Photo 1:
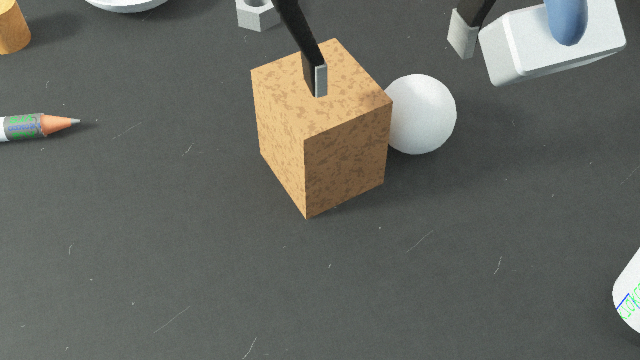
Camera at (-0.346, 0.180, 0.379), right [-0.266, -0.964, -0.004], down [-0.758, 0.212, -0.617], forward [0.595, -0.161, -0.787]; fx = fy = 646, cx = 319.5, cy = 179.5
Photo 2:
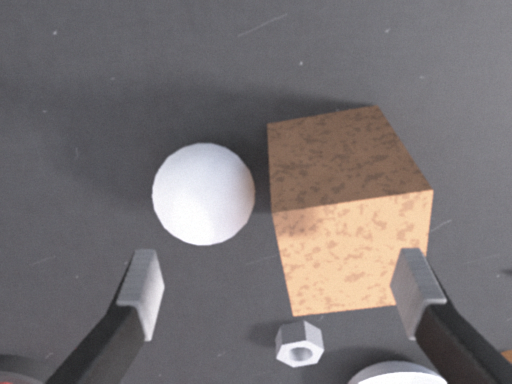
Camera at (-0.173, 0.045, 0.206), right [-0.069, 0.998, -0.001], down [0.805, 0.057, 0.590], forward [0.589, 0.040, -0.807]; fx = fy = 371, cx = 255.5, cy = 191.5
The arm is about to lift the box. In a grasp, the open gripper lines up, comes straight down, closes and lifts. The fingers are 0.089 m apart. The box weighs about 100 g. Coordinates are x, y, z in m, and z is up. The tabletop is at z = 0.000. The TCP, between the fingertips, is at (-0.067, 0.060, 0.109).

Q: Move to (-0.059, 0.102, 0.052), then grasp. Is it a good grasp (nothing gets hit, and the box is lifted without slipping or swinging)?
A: Yes

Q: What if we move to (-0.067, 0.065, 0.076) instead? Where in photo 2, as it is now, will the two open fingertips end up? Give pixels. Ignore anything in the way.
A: (187, 215) and (383, 213)

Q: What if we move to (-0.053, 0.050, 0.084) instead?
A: (150, 248) and (345, 247)

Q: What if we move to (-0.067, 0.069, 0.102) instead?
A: (185, 257) and (410, 255)

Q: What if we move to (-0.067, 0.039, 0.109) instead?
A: (102, 266) and (337, 264)

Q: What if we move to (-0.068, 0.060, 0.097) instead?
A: (165, 245) and (386, 243)

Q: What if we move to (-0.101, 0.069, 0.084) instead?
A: (188, 159) and (422, 157)

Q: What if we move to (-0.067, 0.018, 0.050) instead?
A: (100, 176) and (277, 175)

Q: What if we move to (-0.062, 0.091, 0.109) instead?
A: (239, 281) and (466, 280)
